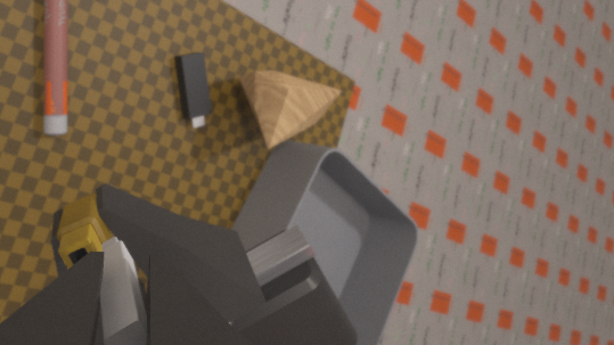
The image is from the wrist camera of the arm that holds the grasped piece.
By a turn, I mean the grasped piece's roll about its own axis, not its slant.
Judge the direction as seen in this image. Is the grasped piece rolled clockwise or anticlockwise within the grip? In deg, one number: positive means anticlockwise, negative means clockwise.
32
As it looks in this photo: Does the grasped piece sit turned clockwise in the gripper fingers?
no
